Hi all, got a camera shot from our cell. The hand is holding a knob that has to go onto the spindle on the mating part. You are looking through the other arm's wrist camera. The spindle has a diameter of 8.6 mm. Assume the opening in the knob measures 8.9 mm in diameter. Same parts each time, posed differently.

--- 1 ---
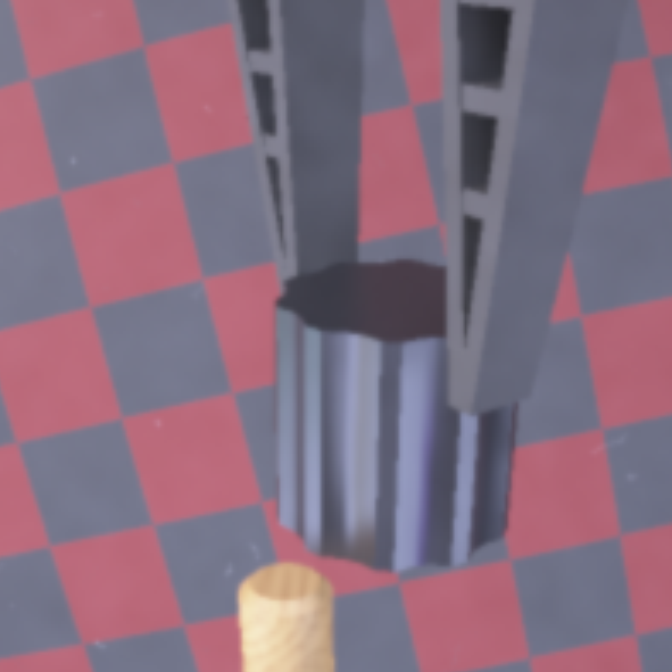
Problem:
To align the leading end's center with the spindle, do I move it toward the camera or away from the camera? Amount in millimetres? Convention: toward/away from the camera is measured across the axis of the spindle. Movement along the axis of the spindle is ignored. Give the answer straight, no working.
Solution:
11.1 mm toward
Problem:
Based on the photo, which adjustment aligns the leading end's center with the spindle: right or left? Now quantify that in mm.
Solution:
10.4 mm left
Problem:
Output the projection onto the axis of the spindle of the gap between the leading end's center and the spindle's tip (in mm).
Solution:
1.3

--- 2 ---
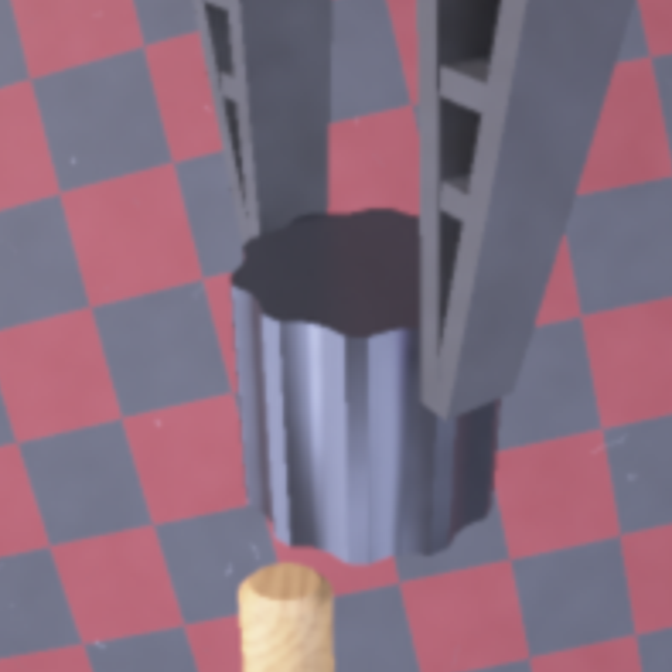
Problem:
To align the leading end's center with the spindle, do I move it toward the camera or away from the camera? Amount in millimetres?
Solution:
5.0 mm toward
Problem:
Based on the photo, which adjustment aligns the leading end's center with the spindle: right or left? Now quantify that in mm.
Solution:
8.1 mm left
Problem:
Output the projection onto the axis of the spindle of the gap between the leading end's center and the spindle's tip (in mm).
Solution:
7.6

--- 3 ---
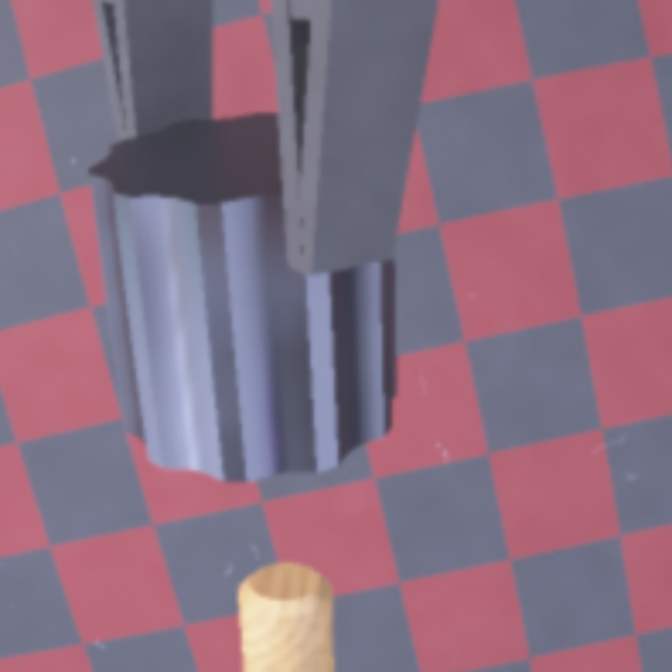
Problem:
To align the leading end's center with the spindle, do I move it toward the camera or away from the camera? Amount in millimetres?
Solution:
0.8 mm away
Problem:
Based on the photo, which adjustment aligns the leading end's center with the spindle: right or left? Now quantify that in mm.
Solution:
1.4 mm right
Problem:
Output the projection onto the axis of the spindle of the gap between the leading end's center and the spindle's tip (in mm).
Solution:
17.8

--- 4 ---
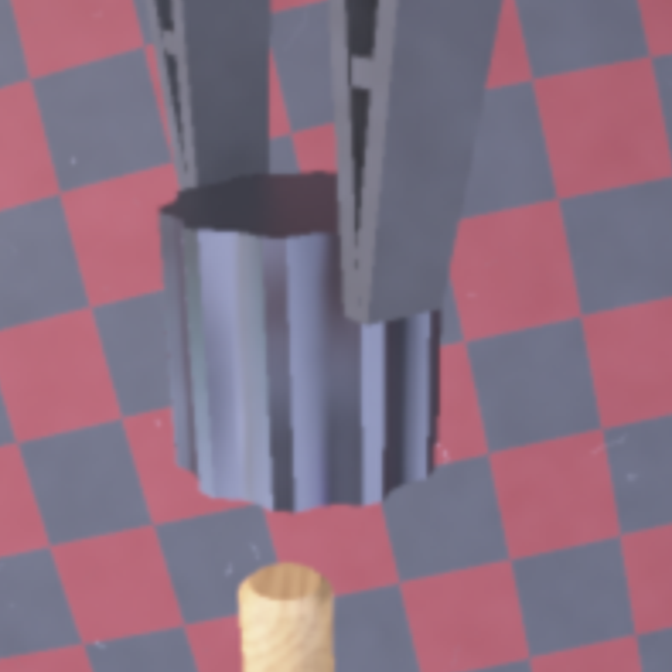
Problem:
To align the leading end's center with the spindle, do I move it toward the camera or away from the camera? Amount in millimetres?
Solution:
1.4 mm toward
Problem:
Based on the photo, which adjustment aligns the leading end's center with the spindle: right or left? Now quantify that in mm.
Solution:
2.5 mm left
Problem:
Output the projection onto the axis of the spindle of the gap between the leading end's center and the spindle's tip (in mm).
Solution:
12.7

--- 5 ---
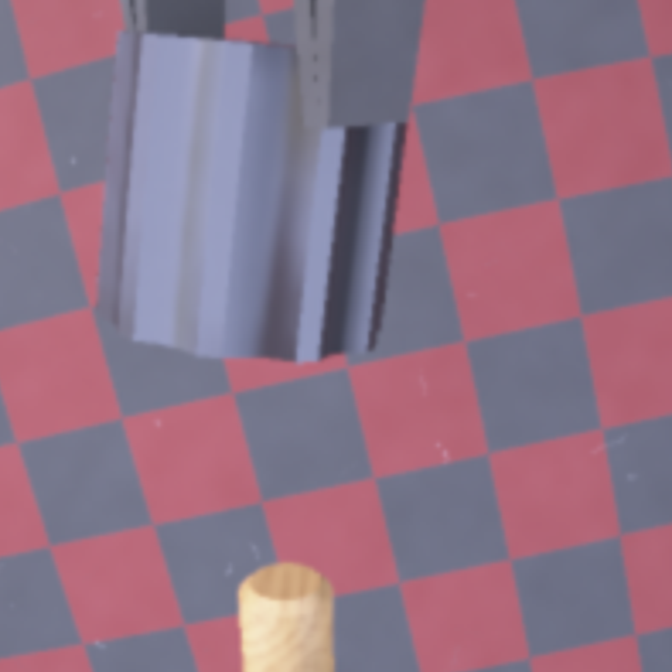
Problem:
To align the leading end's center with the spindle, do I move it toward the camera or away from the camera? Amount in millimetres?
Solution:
1.9 mm away
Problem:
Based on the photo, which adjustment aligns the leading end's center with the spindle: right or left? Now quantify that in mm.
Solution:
2.9 mm right
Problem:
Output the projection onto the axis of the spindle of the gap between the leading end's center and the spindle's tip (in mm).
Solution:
26.0

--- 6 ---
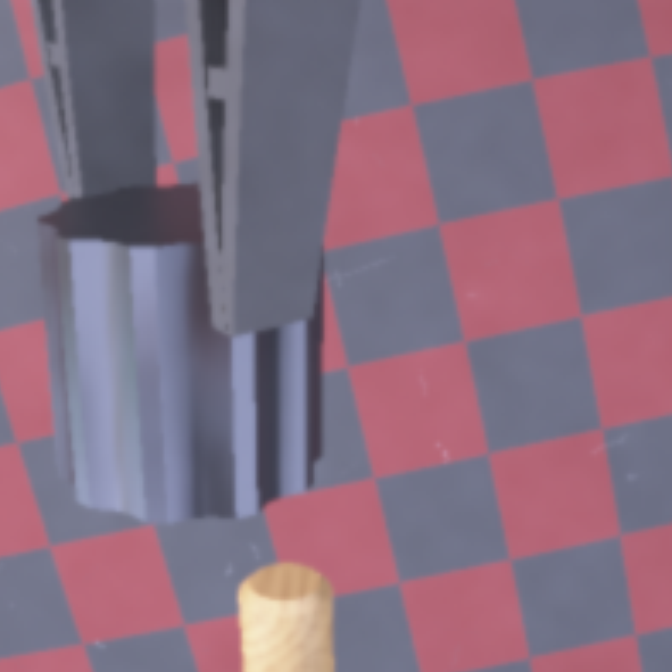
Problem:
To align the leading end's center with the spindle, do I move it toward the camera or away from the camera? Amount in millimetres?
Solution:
1.0 mm toward
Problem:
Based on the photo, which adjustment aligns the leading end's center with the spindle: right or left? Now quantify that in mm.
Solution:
7.8 mm right
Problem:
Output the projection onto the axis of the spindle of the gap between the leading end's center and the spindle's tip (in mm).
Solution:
12.3

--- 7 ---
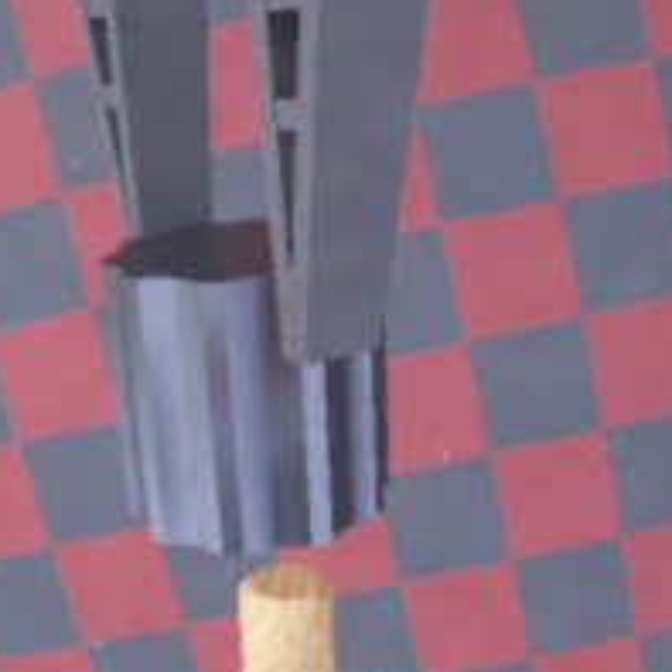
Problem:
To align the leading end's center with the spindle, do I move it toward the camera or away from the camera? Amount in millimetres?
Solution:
0.2 mm toward
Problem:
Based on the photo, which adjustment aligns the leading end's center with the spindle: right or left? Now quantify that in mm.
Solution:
1.9 mm right
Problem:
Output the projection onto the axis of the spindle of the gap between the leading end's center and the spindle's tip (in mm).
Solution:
9.0

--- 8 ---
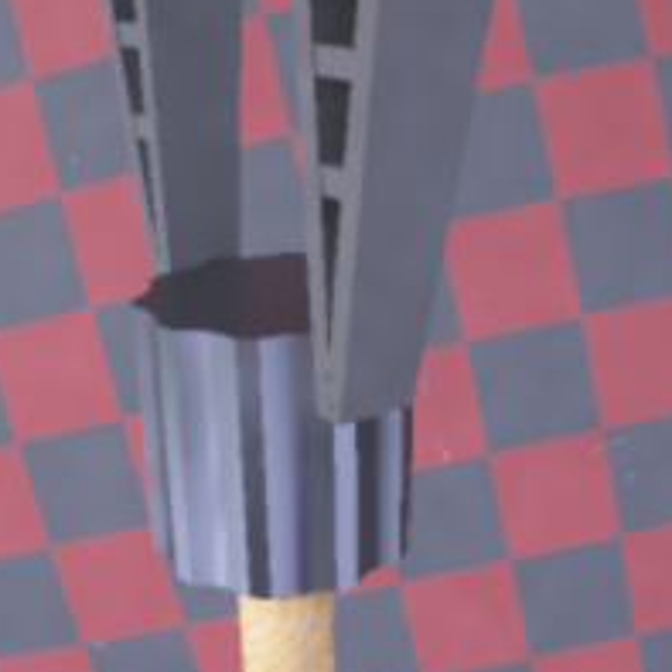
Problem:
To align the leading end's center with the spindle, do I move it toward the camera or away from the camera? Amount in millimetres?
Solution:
0.0 mm
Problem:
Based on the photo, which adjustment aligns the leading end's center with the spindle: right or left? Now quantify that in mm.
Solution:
0.0 mm
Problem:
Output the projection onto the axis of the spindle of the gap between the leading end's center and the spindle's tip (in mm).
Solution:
5.5
